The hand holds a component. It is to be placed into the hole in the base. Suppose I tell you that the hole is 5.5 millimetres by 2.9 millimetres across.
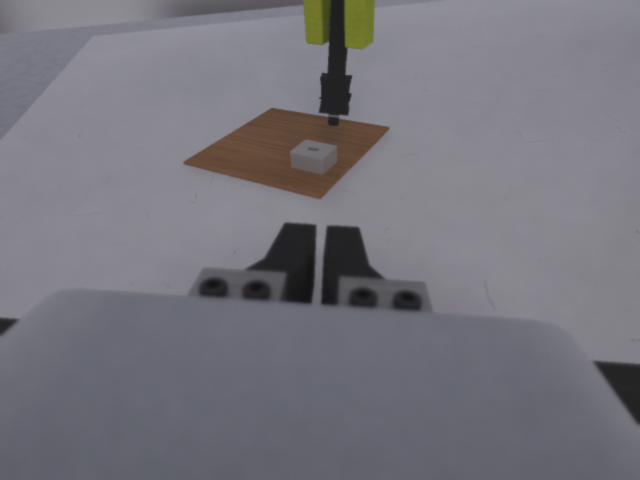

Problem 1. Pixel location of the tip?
[333, 124]
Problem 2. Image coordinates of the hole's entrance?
[313, 149]
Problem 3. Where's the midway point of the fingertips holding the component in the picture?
[339, 42]
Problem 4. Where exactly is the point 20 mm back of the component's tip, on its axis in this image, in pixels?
[336, 82]
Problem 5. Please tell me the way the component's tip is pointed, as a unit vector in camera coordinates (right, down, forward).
[-0.04, 0.76, 0.65]
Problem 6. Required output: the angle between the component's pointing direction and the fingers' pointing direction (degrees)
5.1
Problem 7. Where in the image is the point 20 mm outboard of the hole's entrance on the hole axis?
[310, 107]
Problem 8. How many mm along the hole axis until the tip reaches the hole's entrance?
7.7 mm
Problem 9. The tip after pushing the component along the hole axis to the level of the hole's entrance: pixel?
[333, 140]
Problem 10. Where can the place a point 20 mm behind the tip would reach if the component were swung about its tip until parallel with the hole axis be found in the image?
[331, 81]
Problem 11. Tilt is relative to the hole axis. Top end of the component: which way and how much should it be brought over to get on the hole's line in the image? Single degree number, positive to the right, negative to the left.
-5.2°
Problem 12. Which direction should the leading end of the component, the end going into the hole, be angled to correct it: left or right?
right
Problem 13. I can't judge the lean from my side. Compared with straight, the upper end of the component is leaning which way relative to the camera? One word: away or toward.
toward
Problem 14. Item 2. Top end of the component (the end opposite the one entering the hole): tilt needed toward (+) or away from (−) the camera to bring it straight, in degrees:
-2.9°
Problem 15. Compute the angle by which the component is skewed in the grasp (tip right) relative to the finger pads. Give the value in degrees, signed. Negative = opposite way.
-4.8
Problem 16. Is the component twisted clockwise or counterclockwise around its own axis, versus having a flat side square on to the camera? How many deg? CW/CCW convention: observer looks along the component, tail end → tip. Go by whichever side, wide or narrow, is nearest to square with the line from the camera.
Unclear from this view: probably between 15.0° clockwise and 29.0° counterclockwise. I'd look again from closer, or from another side.
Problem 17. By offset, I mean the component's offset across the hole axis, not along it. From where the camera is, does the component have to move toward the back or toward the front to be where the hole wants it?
front
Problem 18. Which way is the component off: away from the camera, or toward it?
away
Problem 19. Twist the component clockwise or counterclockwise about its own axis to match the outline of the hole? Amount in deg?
Hard to tell from this view: somewhere between 58.0° clockwise and 14.0° clockwise. I'd look again from closer, or from another side.
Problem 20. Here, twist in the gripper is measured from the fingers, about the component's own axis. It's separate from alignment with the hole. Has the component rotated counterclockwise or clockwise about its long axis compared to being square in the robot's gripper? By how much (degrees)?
Hard to tell from this view: somewhere between 13.0° clockwise and 31.0° counterclockwise. I'd look again from closer, or from another side.
